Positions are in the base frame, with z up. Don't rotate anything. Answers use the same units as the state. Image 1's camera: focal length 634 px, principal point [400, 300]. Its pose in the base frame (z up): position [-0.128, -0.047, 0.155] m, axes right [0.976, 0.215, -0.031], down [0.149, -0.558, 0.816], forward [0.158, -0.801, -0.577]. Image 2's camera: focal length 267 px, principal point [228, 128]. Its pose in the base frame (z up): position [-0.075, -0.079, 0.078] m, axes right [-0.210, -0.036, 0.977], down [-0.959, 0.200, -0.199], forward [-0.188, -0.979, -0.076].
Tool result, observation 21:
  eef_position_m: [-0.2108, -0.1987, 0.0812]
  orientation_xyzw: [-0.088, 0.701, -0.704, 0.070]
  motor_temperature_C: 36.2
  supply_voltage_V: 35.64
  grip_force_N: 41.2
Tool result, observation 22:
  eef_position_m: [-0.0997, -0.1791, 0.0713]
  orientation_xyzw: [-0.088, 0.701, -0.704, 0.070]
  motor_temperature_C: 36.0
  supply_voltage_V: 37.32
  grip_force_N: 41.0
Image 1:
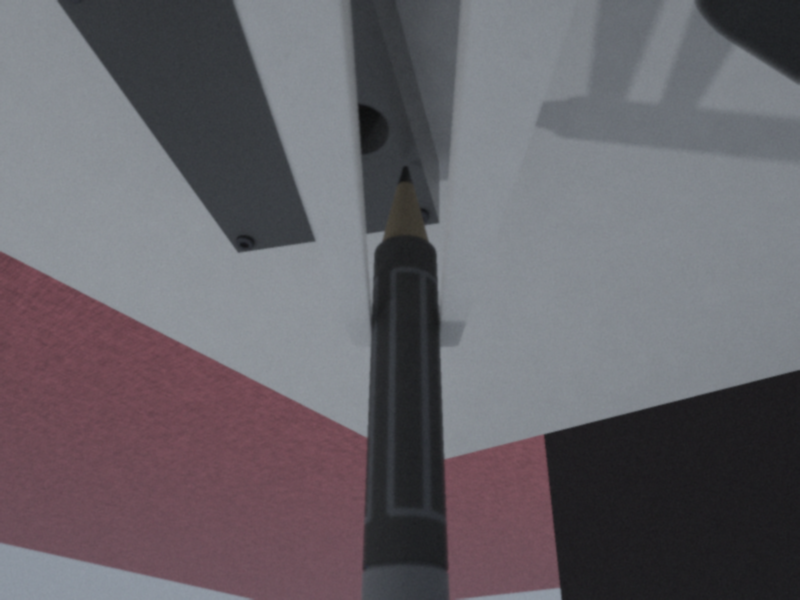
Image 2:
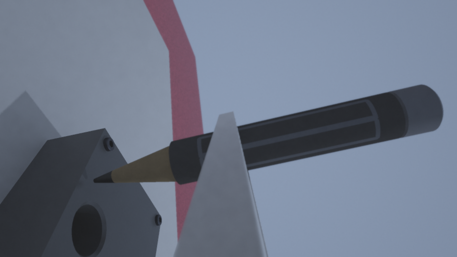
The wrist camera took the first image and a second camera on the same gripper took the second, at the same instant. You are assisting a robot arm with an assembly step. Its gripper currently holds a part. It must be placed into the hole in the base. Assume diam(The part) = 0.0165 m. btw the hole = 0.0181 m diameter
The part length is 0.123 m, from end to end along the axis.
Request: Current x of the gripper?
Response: -0.0997
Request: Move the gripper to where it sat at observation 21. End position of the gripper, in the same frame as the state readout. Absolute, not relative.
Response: [-0.2108, -0.1987, 0.0812]
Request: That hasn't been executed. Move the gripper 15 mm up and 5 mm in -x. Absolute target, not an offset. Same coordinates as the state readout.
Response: [-0.1047, -0.1791, 0.0863]
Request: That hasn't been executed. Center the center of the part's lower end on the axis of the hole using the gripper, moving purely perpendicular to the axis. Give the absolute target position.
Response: [-0.1154, -0.1720, 0.0713]
